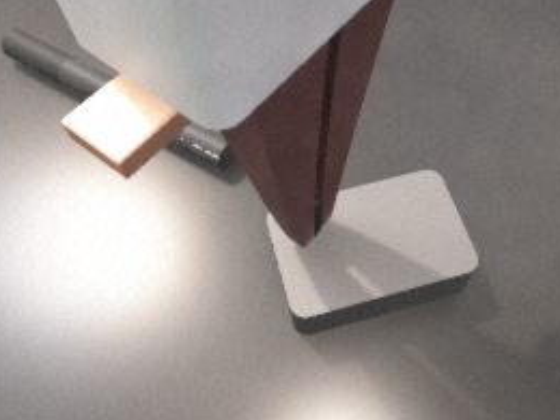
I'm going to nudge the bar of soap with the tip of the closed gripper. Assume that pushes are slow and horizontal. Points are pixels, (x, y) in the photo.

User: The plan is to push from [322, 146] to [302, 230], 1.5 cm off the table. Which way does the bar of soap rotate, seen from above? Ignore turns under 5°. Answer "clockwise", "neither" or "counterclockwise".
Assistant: counterclockwise
